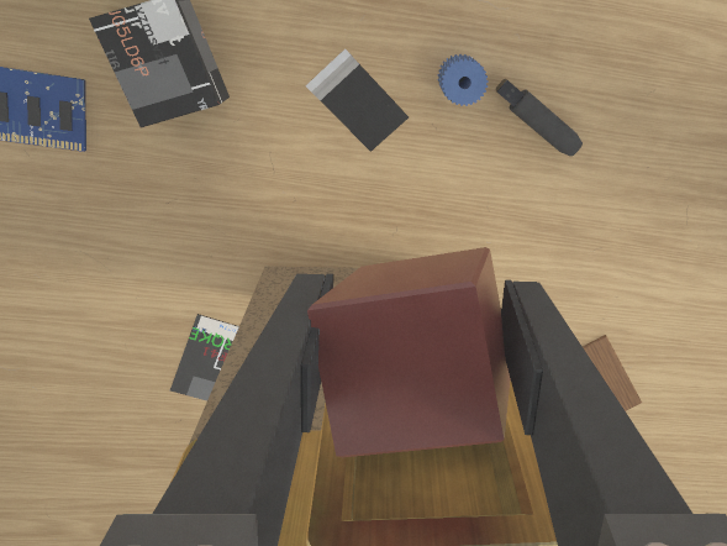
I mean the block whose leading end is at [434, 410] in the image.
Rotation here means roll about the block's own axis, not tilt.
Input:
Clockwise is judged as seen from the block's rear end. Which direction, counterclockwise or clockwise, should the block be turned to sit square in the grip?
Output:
counterclockwise
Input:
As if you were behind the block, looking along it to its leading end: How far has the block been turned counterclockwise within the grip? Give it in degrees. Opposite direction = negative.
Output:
-13.9
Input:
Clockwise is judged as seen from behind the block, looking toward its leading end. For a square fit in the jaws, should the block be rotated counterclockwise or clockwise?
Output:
counterclockwise
